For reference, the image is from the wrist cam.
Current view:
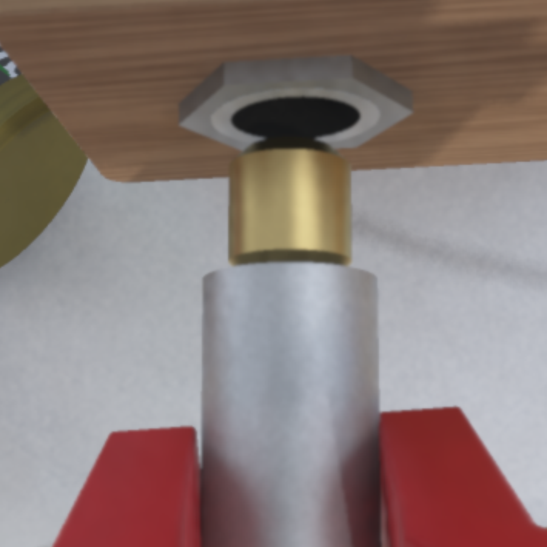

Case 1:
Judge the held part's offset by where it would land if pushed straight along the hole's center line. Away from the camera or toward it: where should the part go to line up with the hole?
Toward it

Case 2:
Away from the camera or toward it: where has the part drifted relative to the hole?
Away from it

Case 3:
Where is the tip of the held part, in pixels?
[290, 149]

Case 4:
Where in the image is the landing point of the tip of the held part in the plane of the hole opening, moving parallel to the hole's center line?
[289, 135]

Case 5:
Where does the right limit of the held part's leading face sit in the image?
[332, 149]

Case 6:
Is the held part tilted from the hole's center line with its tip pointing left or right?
right

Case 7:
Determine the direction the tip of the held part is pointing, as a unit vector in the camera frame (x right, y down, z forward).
[-0.01, -0.99, 0.17]

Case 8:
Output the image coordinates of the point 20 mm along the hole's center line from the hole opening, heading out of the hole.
[303, 313]

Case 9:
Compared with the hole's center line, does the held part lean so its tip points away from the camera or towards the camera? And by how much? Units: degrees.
towards, 1°

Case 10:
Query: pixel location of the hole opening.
[295, 118]
